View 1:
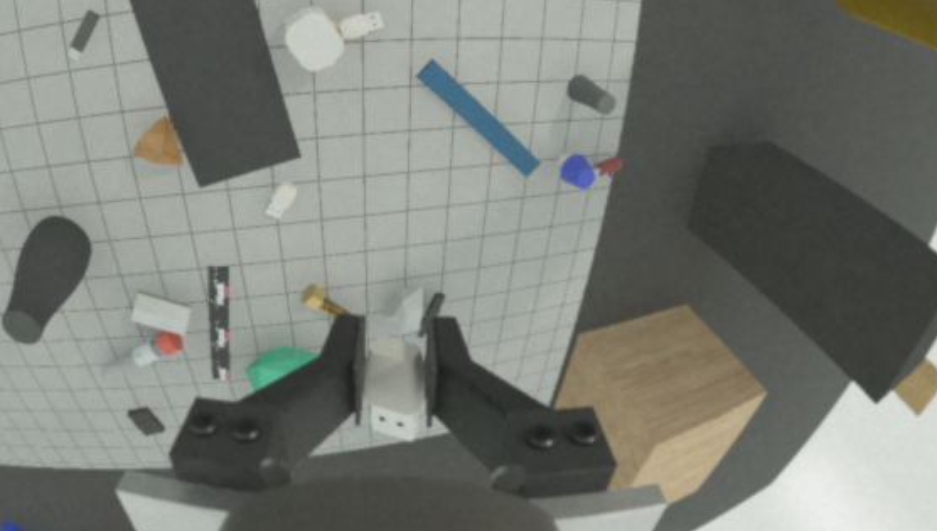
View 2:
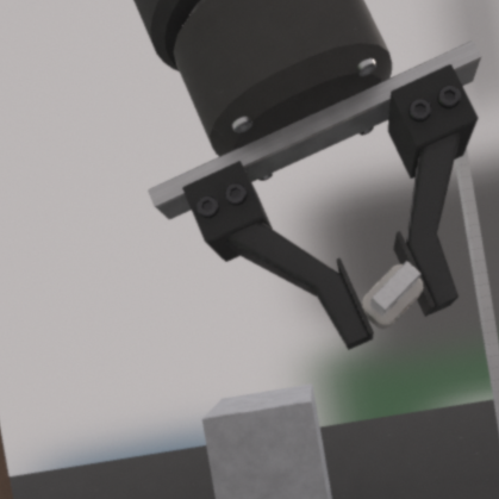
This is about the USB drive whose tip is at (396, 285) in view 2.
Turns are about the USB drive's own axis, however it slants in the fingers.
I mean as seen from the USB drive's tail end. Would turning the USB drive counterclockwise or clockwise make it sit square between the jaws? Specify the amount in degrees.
Counterclockwise, 22.5 degrees
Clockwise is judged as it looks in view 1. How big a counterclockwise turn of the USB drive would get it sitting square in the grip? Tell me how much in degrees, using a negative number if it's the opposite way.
22.5
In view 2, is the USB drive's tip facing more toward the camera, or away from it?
Toward
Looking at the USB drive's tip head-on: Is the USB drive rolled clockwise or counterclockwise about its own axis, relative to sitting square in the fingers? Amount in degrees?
Counterclockwise, 22.5 degrees
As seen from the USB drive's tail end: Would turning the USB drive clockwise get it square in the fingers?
No
